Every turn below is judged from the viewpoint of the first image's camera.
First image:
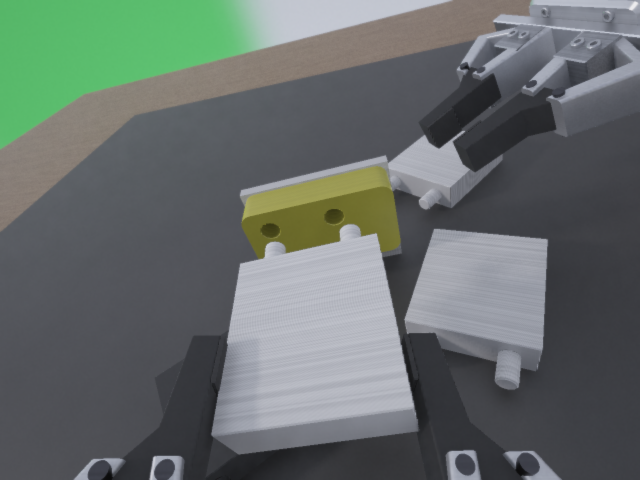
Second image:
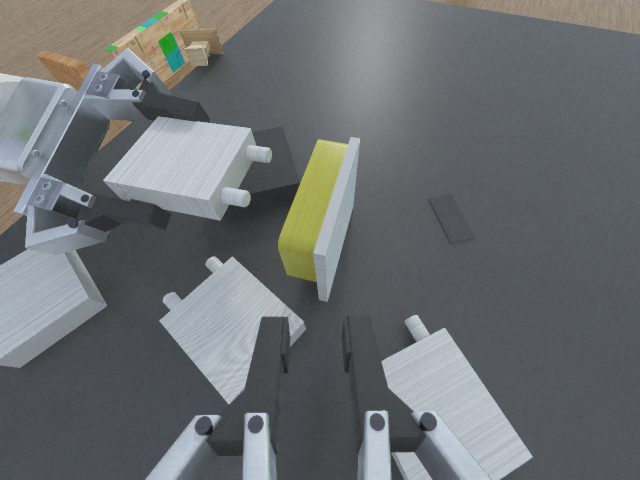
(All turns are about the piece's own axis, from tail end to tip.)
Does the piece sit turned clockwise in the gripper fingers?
No

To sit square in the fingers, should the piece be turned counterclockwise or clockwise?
Clockwise

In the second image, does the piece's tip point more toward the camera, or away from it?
Toward
